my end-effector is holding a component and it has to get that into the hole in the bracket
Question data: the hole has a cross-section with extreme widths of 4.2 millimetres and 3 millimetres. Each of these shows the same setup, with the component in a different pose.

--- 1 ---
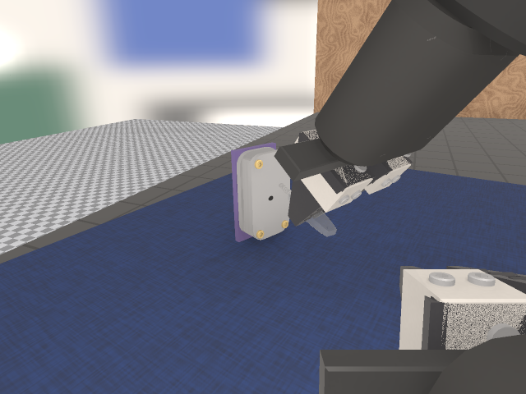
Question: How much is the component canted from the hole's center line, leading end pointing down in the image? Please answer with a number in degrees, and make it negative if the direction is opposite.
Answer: -18
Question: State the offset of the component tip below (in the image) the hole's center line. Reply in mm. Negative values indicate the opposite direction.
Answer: -10.2
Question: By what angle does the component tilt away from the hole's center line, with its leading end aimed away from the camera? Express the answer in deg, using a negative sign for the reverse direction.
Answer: 1
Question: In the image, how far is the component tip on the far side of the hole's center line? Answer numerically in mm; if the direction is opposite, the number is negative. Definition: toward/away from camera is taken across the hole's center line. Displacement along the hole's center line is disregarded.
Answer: -18.7
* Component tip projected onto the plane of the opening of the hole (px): (257, 176)
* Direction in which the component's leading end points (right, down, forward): [-0.50, -0.53, 0.68]

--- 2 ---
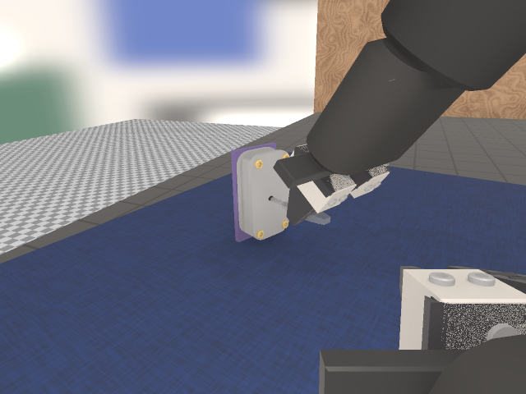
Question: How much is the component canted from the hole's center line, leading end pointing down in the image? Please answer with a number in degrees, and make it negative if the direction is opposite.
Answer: 0
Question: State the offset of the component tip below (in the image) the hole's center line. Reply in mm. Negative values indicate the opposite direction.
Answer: 0.0
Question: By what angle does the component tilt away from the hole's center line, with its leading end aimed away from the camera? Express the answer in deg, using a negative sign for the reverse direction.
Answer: 0
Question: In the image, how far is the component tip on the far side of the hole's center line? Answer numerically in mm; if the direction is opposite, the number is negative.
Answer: 0.0
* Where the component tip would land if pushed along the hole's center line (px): (270, 198)
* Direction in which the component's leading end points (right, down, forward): [-0.65, -0.26, 0.71]

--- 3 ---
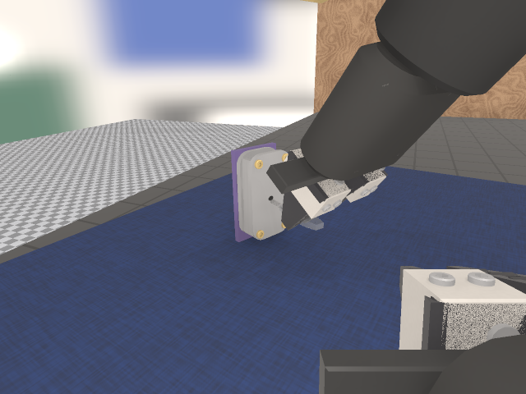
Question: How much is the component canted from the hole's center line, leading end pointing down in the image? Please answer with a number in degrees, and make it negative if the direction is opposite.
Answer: -4
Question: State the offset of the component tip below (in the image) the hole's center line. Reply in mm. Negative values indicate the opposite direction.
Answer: 1.5
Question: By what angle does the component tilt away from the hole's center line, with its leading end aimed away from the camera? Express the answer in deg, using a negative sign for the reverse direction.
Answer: 7
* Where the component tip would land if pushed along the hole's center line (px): (270, 200)
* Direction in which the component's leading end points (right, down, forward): [-0.54, -0.29, 0.79]

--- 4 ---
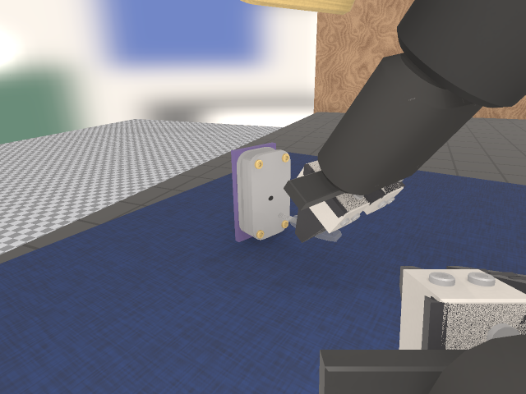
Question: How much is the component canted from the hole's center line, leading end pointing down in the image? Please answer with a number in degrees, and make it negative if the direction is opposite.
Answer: 3
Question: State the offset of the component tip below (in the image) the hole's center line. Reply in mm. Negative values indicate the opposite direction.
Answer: 7.9
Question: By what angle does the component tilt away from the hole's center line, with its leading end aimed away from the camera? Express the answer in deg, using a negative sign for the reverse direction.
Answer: 2
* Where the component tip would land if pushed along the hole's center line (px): (267, 209)
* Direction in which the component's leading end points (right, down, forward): [-0.65, -0.21, 0.73]

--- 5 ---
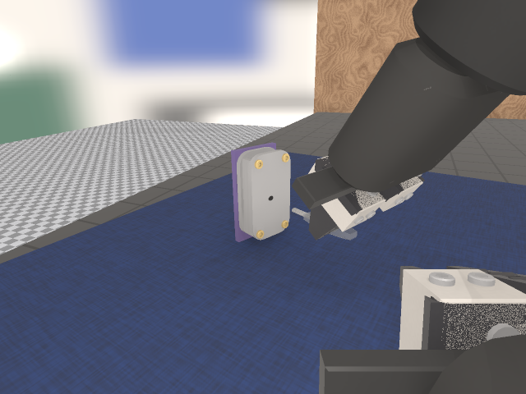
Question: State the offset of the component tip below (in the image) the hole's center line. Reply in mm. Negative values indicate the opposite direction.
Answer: 1.3
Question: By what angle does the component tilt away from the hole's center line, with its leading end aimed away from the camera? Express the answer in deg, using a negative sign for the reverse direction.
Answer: 3
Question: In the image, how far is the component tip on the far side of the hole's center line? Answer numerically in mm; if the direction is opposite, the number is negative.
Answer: 0.8
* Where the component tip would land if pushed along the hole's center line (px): (270, 200)
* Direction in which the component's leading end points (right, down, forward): [-0.60, -0.26, 0.75]
